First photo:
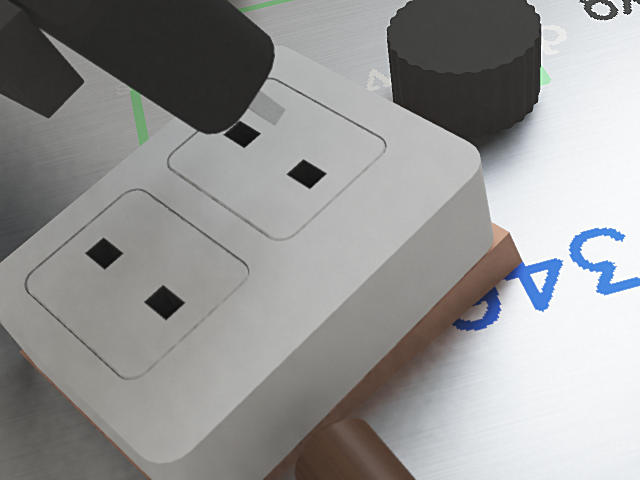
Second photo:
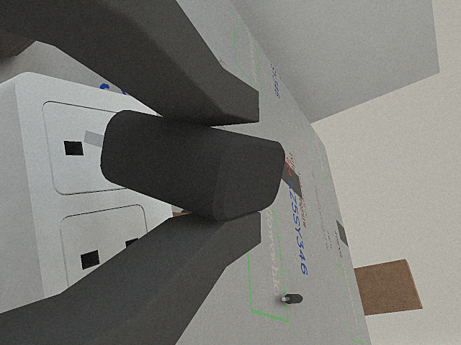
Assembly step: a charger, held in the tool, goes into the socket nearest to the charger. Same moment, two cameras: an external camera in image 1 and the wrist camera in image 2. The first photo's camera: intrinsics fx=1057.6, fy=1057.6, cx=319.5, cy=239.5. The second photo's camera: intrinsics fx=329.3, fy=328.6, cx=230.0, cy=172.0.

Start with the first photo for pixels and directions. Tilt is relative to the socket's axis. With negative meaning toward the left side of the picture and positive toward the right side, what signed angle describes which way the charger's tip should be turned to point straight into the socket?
-22°
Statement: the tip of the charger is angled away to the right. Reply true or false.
true
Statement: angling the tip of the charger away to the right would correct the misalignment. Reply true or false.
false
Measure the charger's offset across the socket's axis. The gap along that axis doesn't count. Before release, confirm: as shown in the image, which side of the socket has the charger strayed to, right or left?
Left
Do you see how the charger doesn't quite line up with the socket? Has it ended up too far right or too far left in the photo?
It's ended up too far left.
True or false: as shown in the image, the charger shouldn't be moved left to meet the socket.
True
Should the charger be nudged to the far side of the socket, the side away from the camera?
No
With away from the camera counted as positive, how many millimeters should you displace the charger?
-4.6 mm
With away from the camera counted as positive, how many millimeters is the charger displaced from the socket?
4.6 mm
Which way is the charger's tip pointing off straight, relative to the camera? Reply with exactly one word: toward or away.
away
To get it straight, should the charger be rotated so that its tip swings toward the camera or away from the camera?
Toward the camera
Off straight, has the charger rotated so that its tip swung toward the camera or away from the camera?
Away from the camera
